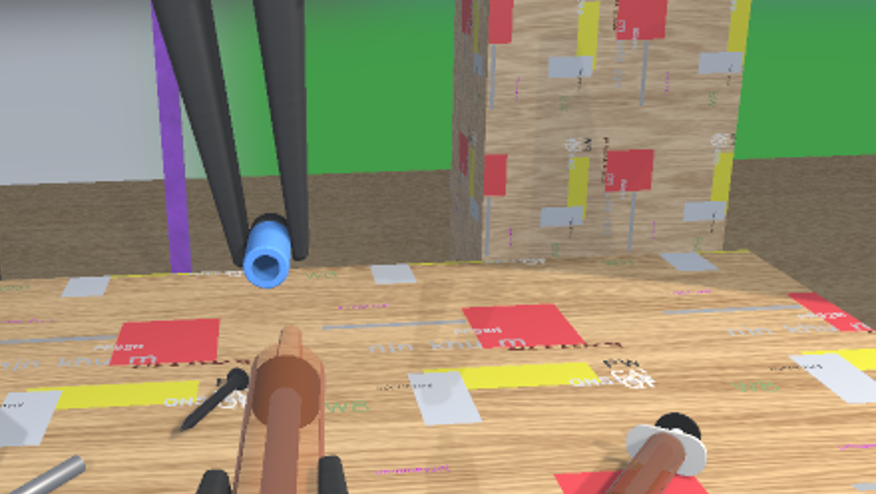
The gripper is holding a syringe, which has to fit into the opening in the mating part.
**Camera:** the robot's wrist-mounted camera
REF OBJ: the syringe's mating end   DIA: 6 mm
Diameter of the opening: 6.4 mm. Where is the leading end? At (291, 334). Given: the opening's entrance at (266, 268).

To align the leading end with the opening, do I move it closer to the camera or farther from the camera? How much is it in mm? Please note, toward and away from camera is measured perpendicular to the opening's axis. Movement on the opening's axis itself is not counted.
10.5 mm closer
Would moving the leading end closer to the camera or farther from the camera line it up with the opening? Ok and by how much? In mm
10.5 mm closer
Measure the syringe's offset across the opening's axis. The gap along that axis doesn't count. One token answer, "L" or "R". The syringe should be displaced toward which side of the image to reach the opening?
L
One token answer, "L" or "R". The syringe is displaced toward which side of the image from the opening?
R
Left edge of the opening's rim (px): (251, 266)
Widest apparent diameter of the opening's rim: 28 px
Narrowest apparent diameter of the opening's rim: 26 px
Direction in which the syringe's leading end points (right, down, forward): [0.00, -0.42, 0.91]
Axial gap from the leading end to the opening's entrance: 11.0 mm
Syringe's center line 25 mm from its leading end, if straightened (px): (286, 391)
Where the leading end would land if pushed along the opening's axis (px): (292, 313)
